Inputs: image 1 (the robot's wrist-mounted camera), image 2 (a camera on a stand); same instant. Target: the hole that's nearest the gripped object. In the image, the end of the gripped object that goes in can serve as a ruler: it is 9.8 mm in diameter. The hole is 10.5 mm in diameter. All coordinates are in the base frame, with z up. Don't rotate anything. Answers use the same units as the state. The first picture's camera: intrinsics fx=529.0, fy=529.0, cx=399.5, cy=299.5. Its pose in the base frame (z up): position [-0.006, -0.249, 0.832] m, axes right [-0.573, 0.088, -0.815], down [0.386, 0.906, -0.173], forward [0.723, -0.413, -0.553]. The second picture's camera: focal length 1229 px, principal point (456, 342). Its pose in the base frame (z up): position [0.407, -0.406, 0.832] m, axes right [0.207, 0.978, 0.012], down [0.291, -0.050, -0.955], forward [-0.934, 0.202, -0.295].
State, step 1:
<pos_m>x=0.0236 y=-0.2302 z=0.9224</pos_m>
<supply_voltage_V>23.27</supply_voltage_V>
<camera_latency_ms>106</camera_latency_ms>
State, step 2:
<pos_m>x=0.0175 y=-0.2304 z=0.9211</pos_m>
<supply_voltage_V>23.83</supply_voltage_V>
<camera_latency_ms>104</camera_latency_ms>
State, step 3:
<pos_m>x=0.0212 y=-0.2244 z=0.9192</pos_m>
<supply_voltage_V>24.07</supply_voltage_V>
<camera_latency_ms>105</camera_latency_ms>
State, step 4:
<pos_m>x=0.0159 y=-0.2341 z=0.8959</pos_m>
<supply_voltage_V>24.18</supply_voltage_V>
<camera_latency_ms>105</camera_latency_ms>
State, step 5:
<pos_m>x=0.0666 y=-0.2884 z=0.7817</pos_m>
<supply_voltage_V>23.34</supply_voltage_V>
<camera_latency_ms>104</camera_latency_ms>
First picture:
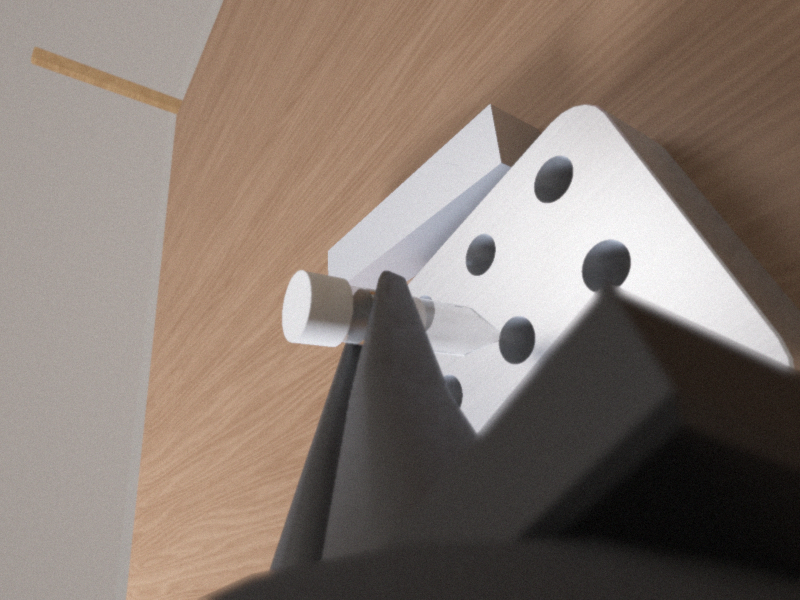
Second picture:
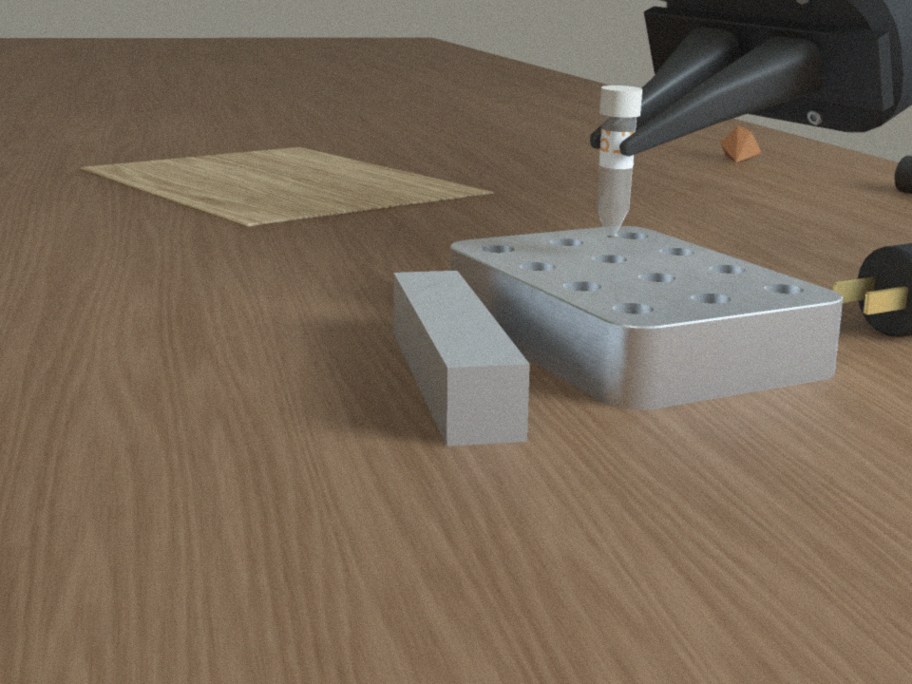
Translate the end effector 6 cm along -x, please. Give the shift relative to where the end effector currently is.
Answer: x=-0.0600 y=0.0000 z=0.0000
